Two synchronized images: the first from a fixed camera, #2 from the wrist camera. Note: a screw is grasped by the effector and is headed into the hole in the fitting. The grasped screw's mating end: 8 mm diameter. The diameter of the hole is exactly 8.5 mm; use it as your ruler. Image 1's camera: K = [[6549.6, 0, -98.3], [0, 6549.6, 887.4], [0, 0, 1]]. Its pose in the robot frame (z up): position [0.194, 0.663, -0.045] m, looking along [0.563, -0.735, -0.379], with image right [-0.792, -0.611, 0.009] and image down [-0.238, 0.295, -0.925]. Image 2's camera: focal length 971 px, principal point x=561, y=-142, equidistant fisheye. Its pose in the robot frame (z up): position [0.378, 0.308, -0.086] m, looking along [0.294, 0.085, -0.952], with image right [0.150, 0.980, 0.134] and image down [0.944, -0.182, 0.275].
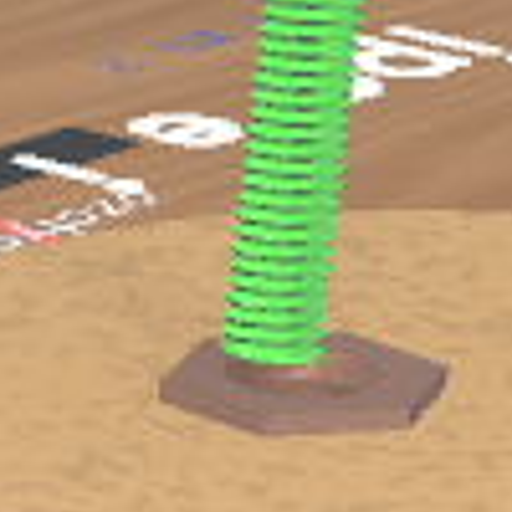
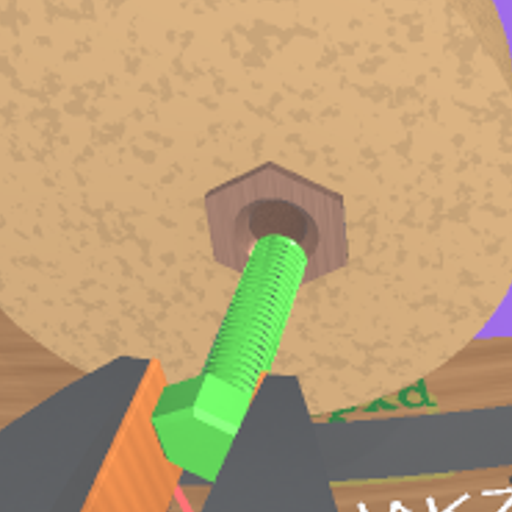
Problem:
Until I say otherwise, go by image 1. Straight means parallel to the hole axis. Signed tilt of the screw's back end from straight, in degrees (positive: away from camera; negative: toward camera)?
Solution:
+6°
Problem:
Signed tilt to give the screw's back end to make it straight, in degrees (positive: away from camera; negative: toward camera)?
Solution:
-6°
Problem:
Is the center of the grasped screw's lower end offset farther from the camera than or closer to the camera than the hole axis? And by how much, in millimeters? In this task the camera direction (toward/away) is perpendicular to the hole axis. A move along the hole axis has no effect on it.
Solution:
2.2 mm farther
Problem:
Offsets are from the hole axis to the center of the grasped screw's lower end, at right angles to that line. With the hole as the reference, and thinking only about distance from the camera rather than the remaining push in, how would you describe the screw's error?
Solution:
Further from the camera than the target
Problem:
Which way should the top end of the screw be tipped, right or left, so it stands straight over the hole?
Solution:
It should be tipped left.
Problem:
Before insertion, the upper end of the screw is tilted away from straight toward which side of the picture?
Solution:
Right
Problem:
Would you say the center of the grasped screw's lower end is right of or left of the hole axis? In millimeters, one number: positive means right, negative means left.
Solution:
-2.7
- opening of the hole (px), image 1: x=304, y=372
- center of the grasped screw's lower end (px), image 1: x=269, y=354
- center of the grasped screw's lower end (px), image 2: x=280, y=255
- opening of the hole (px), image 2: x=276, y=233
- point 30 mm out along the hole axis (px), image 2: x=249, y=387
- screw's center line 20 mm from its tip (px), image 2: x=243, y=352
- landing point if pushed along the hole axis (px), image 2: x=281, y=252
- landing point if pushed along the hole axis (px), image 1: x=269, y=362
